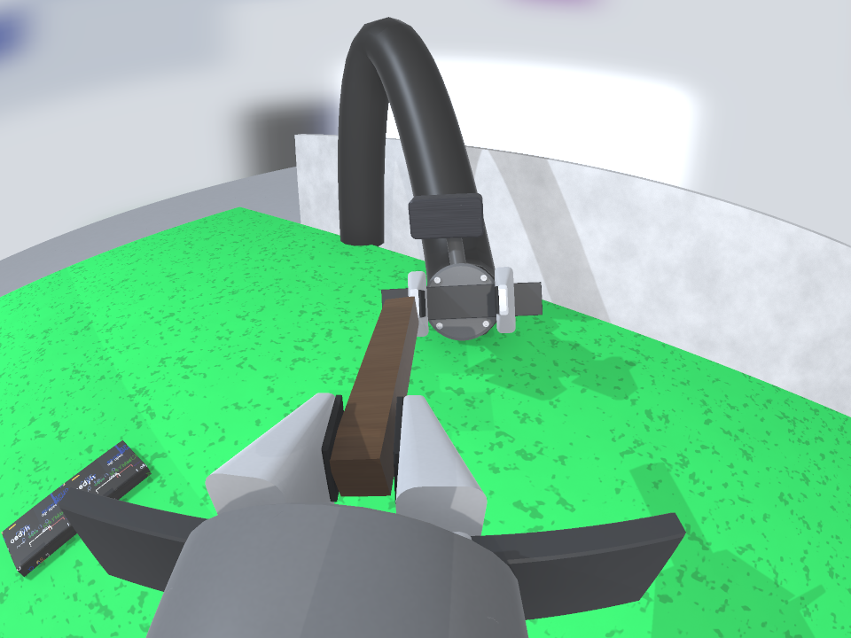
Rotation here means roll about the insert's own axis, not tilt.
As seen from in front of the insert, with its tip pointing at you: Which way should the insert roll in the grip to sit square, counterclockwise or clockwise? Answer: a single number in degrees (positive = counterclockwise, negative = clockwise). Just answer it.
10
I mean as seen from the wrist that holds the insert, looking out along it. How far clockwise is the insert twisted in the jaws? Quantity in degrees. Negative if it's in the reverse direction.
-10
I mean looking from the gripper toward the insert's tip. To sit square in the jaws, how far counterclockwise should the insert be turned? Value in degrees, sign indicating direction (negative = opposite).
-10
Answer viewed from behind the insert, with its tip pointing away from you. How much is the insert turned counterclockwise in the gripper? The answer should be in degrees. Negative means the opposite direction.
10
